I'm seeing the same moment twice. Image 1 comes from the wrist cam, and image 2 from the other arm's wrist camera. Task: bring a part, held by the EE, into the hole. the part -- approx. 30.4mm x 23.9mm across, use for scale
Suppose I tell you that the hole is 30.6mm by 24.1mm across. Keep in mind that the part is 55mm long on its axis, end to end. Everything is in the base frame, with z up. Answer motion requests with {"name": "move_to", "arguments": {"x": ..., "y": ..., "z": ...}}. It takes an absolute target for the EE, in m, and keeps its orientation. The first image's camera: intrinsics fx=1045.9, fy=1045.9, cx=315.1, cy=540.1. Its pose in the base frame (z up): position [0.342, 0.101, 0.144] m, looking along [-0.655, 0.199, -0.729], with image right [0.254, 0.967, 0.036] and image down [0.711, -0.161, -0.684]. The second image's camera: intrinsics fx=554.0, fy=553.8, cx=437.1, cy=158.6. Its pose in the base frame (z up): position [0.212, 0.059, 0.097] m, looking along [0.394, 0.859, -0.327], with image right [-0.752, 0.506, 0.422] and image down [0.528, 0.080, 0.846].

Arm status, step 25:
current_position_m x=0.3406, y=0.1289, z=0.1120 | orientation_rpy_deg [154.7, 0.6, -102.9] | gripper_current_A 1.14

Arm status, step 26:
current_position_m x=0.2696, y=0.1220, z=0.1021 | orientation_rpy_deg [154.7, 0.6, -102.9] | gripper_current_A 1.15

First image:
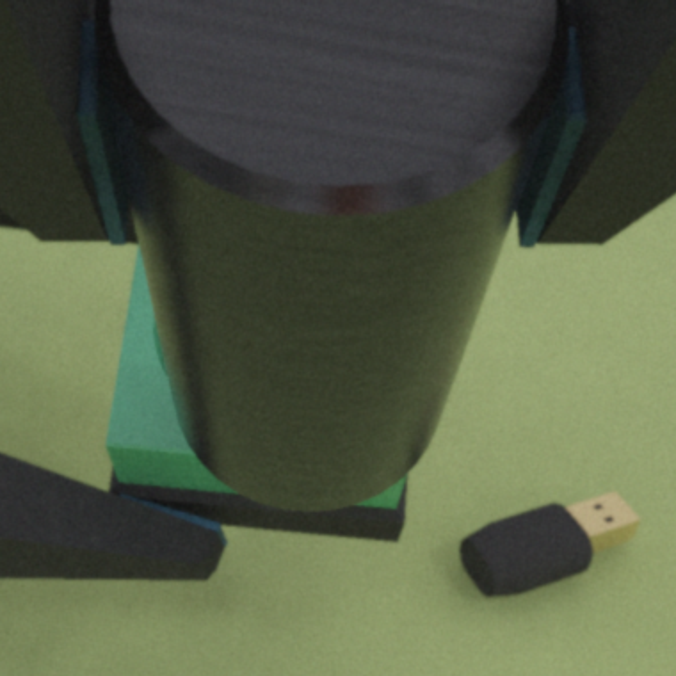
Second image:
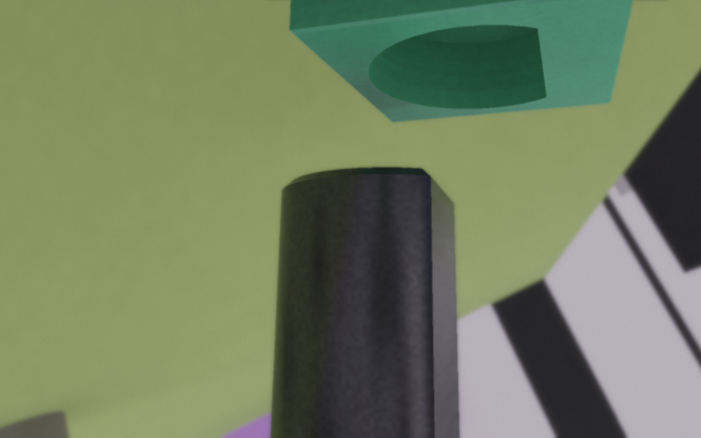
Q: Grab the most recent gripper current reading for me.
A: 1.15 A
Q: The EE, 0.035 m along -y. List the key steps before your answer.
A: Now at x=0.2696, y=0.1220, z=0.1021
Move by x=0.0000, y=-0.0350, z=0.0000
x: 0.2696 + 0.0000 = 0.2696
y: 0.1220 - 0.0350 = 0.0870
z: 0.1021 + 0.0000 = 0.1021
Answer: {"name": "move_to", "arguments": {"x": 0.2696, "y": 0.0870, "z": 0.1021}}
